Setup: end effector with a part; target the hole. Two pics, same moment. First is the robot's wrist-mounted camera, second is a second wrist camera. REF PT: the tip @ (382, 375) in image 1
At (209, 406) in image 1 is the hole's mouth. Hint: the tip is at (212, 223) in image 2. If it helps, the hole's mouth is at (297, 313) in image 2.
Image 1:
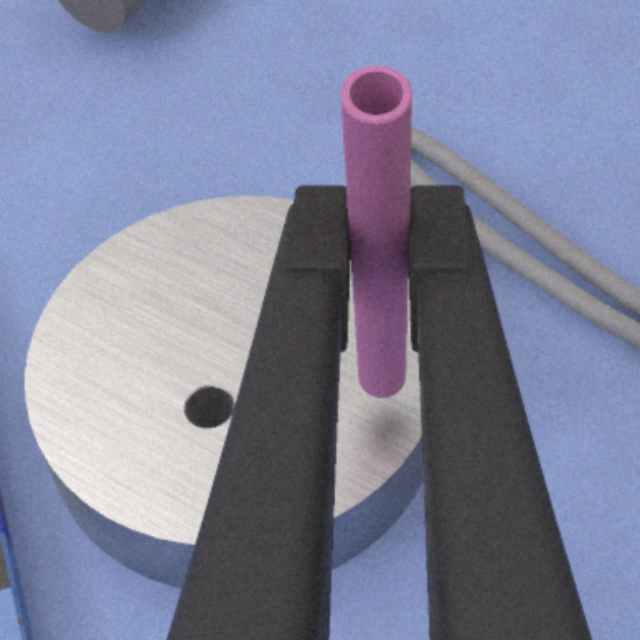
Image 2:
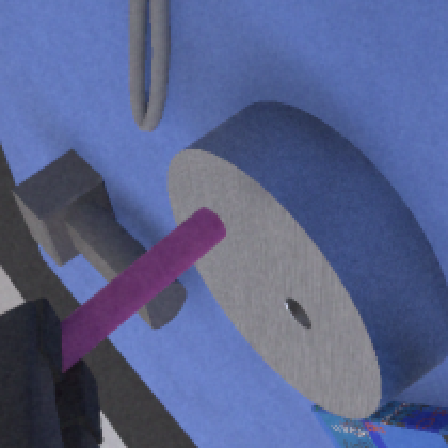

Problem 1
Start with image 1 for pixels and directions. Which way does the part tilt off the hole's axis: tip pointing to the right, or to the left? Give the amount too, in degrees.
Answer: 2 deg right
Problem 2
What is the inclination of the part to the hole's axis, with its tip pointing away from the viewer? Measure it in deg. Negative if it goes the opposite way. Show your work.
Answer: If it were straight, the part would be seen about 33° from end-on
It's seen about 23° from end-on
Its rear end leans 33 - 23 = 10° toward the viewer, so its tip points away from the viewer
So: 10
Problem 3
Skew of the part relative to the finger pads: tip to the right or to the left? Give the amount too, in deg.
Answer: 1 deg right
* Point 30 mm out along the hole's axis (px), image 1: (184, 285)
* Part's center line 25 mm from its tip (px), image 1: (380, 298)
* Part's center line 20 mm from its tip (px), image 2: (130, 291)
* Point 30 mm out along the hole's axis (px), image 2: (171, 403)
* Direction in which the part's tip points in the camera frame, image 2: [0.75, -0.62, 0.23]
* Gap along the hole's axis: 7.4 mm
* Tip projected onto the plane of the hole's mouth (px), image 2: (245, 200)
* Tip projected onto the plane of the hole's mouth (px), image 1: (382, 402)
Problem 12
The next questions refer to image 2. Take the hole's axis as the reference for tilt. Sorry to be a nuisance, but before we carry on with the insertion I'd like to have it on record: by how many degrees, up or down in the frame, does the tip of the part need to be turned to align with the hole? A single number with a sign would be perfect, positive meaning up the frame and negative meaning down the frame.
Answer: -5°
